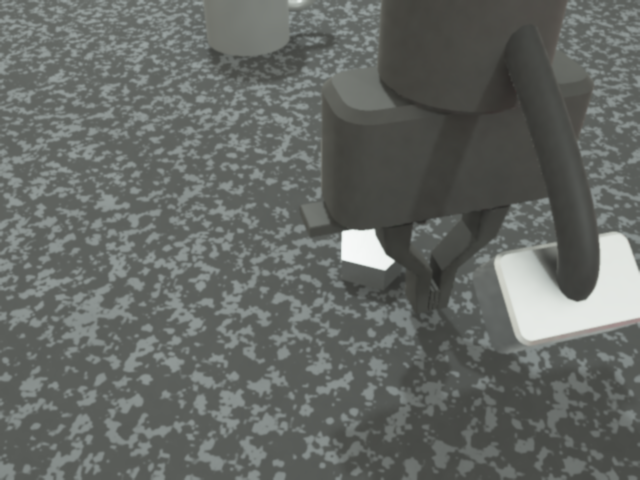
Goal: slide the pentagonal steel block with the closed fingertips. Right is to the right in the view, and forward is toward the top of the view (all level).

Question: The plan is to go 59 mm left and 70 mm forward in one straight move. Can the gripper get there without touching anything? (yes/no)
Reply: no
